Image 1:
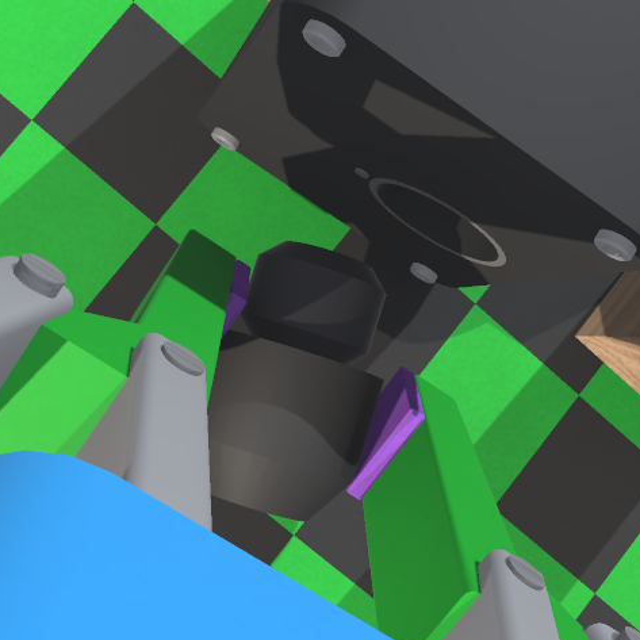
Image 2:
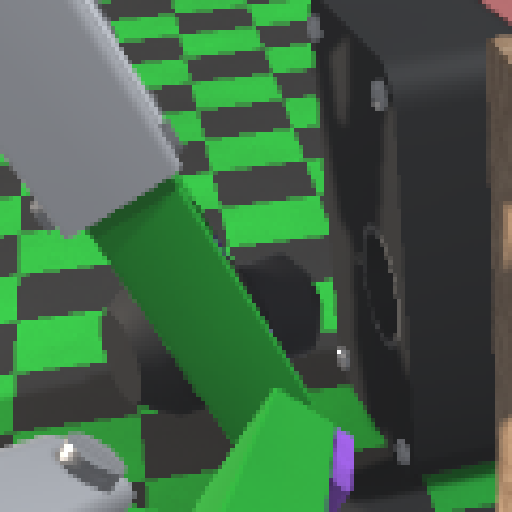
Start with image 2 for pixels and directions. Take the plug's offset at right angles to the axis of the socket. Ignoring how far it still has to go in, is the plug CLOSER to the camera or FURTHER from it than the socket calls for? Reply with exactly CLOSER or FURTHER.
FURTHER

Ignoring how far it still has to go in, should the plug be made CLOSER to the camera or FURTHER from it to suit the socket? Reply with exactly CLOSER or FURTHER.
CLOSER

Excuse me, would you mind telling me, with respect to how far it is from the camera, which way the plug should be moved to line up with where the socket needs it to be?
Nearer the camera

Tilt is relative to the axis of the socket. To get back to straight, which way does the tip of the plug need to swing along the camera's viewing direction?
Toward the camera

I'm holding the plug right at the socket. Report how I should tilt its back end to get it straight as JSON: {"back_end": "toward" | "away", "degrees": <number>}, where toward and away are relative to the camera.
{"back_end": "away", "degrees": 13.1}

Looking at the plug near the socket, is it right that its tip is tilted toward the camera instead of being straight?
No

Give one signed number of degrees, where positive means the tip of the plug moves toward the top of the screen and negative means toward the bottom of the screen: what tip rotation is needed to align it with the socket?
-6.0

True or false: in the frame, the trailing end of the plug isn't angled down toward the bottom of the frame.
False
